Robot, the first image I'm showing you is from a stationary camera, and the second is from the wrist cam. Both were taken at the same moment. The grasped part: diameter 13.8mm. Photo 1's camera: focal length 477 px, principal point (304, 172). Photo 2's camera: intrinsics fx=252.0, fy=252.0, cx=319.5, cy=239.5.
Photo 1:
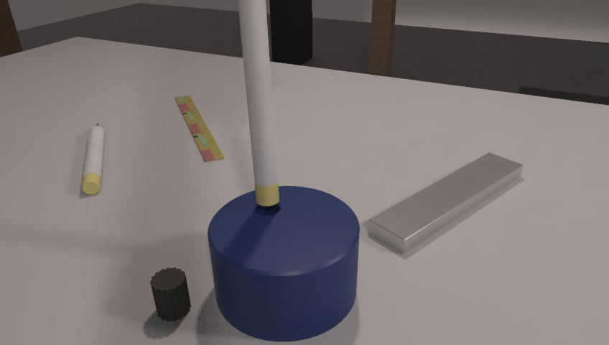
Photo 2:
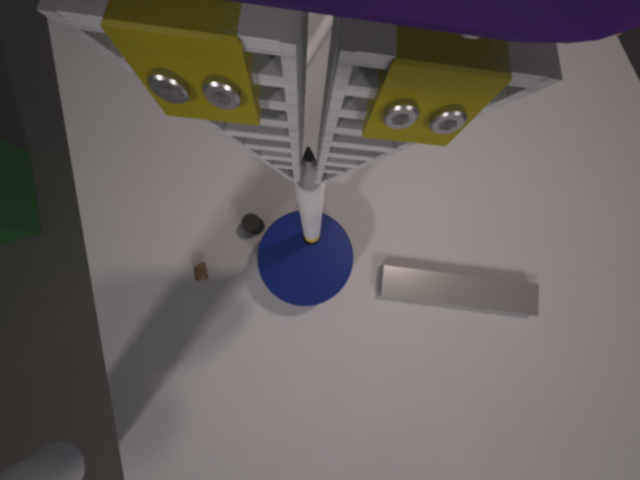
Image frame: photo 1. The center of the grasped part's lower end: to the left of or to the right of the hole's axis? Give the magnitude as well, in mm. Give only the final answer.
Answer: 0 mm
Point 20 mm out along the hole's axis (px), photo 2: (309, 232)
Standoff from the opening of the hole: 3 mm
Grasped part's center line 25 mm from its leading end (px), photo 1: (264, 163)
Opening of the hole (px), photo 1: (267, 207)
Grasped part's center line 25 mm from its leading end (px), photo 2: (311, 228)
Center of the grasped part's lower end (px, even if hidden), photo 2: (311, 234)
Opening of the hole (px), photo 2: (310, 236)

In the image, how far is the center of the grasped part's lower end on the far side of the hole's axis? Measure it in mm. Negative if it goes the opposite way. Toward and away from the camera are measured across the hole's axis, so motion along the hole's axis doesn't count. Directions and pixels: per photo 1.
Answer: 1

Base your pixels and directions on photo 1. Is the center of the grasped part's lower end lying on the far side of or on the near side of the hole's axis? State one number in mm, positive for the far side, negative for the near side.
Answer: 1
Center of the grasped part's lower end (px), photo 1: (267, 201)
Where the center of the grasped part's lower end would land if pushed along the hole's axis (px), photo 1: (268, 206)

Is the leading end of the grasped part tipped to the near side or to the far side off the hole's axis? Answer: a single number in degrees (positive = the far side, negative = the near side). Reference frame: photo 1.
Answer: -4

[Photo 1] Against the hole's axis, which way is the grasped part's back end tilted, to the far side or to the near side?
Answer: Far side
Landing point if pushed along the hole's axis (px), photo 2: (312, 235)
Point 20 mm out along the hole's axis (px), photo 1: (265, 178)

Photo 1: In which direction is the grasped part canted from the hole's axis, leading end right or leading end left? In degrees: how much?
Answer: 1° right
